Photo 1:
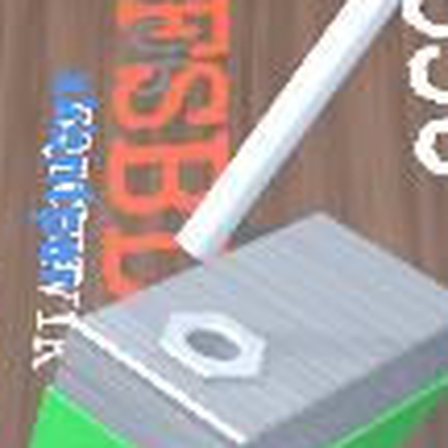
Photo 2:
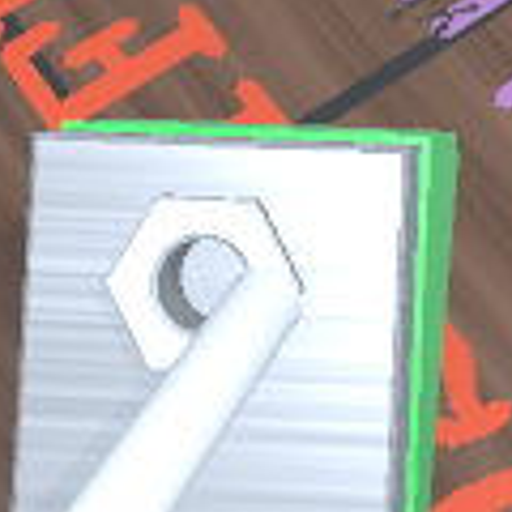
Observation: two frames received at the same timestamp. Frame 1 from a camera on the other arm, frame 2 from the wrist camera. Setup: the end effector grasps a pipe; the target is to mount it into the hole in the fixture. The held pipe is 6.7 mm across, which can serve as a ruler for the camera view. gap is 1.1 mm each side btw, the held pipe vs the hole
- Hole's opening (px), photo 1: (214, 341)
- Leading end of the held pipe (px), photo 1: (193, 249)
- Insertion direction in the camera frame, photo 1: [-0.24, 0.91, 0.35]
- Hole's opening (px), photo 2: (201, 286)
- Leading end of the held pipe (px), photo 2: (265, 300)
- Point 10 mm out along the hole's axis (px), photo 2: (178, 296)
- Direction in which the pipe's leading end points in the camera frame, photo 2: [0.23, -0.31, 0.92]
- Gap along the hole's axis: 12.8 mm
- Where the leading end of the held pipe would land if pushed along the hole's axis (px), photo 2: (289, 287)
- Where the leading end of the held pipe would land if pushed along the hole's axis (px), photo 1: (174, 315)
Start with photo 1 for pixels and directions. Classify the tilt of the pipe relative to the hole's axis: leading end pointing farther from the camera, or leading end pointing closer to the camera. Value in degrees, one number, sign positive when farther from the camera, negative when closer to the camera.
-16
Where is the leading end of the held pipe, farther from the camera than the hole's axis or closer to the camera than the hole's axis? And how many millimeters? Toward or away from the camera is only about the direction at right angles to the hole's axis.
4.1 mm farther
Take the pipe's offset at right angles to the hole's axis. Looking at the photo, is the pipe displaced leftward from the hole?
Yes
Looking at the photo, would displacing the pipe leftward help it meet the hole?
No
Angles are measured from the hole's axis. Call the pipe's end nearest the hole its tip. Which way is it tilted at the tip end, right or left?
left
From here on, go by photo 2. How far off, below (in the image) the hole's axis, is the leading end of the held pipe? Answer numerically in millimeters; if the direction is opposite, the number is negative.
0.1
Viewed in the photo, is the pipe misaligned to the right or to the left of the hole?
Right
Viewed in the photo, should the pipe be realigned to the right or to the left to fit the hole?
Left
